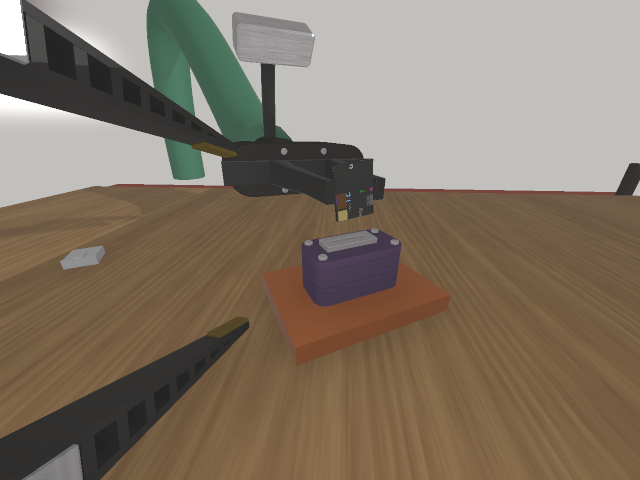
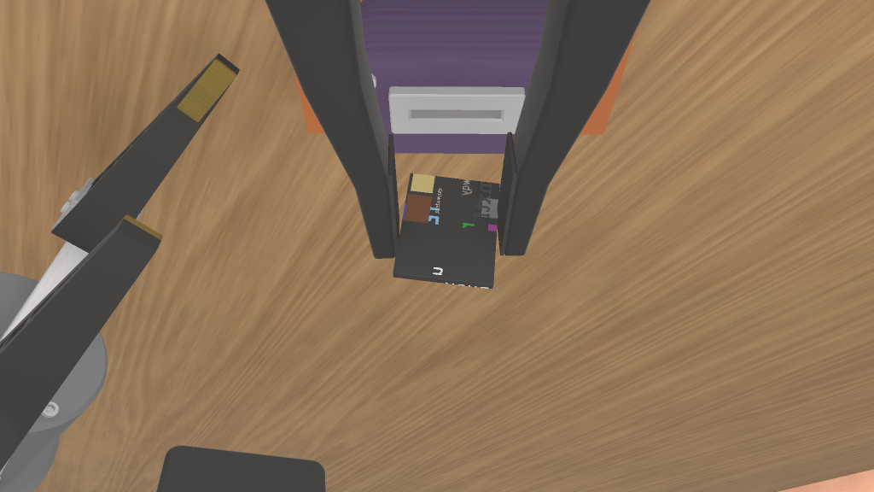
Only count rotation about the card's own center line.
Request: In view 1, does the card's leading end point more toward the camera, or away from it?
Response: away
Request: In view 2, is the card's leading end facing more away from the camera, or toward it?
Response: away
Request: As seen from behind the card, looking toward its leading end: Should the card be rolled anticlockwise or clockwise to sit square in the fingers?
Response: anticlockwise
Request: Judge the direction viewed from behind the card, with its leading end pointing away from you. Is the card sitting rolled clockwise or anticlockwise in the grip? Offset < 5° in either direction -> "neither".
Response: neither
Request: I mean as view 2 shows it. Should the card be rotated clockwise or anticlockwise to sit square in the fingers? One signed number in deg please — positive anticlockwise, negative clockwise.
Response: +3.0
